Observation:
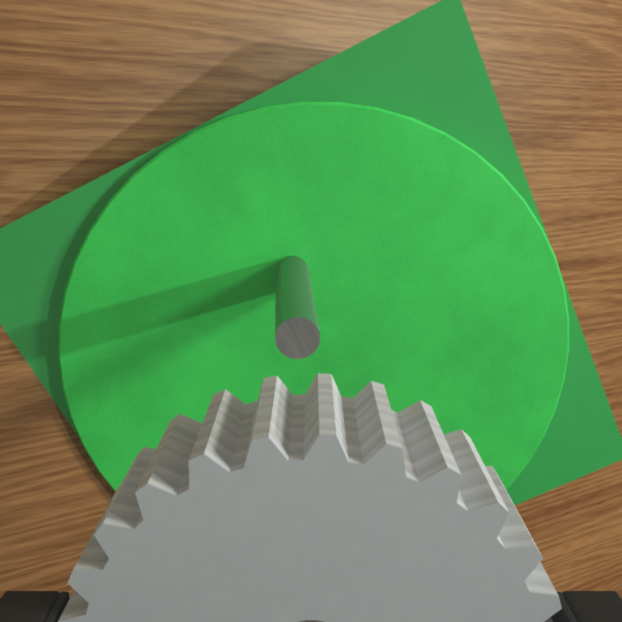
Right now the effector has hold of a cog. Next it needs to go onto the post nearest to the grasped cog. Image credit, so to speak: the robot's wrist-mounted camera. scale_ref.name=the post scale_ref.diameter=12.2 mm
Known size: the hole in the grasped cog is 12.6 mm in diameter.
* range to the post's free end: 17.7 cm
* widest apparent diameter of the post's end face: 45 px
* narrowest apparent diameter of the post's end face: 42 px
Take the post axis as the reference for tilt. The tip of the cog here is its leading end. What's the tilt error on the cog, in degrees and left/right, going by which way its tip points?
3° right
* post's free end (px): (297, 338)
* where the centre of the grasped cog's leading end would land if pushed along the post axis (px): (294, 339)
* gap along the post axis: 88.4 mm
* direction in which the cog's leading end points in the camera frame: [0.00, -0.26, 0.96]
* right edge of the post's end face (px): (320, 336)
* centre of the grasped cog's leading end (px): (311, 566)
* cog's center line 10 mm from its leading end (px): (311, 617)
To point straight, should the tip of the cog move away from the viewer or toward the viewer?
toward
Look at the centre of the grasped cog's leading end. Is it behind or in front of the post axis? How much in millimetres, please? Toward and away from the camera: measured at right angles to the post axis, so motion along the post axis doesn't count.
behind, 0.4 mm
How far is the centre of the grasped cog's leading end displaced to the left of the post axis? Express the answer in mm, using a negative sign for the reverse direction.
0.8
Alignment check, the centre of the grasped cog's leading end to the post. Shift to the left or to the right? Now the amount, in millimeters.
right, 0.8 mm
